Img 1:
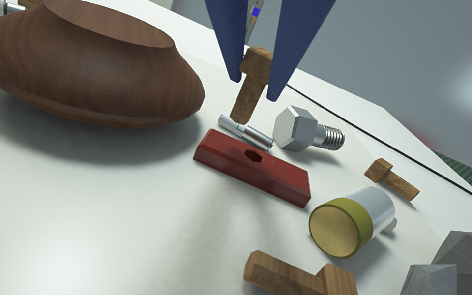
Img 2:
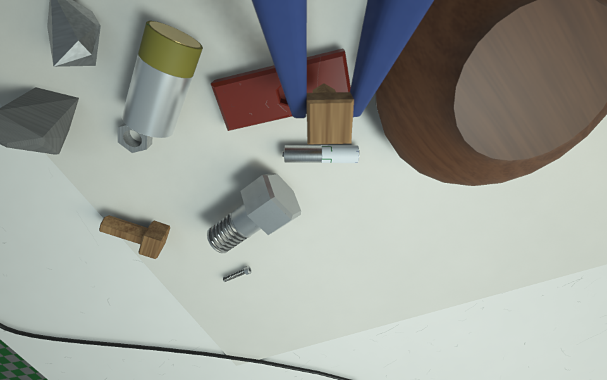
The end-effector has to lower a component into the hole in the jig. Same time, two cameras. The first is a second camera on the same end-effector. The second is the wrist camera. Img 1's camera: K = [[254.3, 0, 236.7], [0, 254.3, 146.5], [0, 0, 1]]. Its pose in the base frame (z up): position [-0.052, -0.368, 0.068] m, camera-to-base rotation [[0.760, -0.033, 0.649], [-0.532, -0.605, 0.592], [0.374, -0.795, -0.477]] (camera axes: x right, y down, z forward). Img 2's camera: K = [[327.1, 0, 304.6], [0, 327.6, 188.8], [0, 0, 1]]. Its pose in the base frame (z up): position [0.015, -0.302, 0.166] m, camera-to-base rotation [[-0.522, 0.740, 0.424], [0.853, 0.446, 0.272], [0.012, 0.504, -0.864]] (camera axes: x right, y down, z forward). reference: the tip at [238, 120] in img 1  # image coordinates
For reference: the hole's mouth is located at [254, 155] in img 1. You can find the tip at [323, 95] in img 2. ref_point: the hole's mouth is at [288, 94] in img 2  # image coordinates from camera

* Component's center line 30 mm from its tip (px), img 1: [260, 71]
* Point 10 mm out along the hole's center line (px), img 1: [260, 142]
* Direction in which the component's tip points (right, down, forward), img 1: [-0.37, 0.79, 0.48]
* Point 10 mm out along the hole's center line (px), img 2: [288, 99]
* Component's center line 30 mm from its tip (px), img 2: [328, 115]
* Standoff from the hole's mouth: 16.8 mm
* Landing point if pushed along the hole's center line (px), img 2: [321, 87]
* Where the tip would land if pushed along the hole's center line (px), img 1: [228, 143]

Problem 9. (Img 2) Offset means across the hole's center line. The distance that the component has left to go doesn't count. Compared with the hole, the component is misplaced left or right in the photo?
Right

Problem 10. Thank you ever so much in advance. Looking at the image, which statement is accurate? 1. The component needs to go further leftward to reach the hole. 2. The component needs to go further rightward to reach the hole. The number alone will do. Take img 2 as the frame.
1

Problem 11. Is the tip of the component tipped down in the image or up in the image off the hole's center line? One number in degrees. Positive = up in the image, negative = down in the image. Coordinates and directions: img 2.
-0.1

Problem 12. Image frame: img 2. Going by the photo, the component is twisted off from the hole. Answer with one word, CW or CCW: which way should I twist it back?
CCW

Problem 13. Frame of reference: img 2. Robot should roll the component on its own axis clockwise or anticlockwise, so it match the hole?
anticlockwise

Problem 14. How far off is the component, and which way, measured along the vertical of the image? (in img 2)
3.5 mm toward the top

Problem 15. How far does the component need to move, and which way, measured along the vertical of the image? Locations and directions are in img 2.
3.5 mm toward the bottom
